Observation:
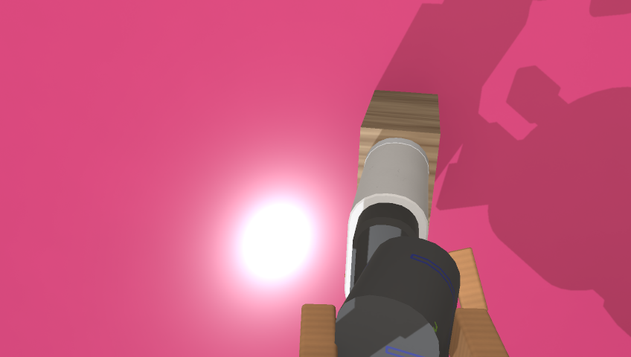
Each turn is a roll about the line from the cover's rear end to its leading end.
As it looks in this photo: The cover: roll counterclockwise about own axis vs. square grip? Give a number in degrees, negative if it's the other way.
0.7
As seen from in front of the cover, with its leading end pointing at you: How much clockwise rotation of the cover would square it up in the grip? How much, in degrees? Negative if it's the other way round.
-0.7
